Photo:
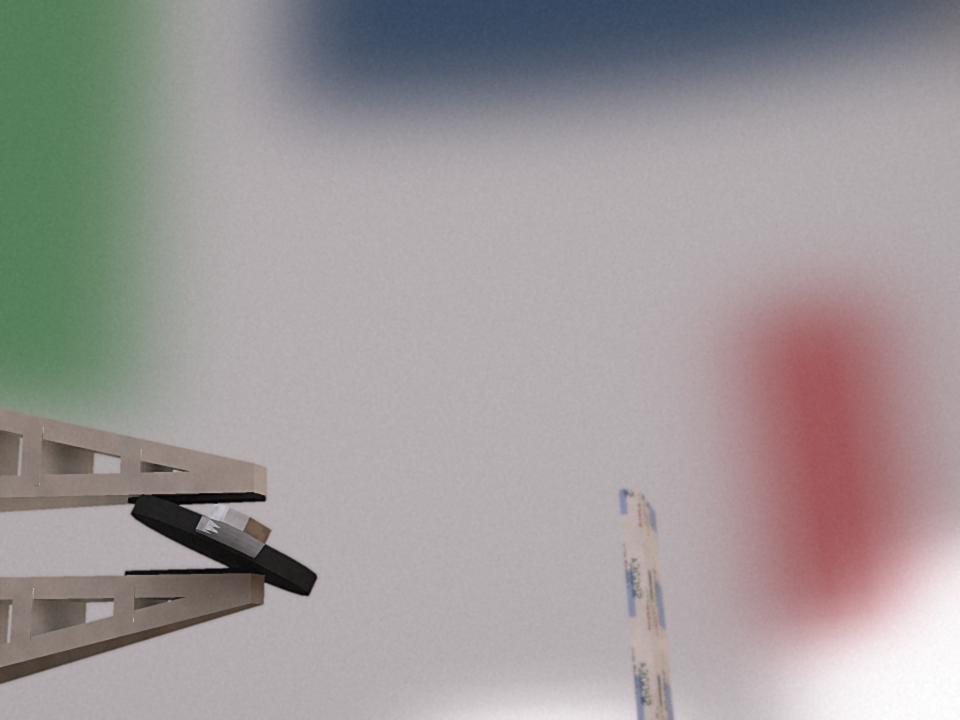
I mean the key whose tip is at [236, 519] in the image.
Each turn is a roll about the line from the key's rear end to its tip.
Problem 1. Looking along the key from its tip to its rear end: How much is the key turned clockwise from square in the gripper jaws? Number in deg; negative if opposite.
24
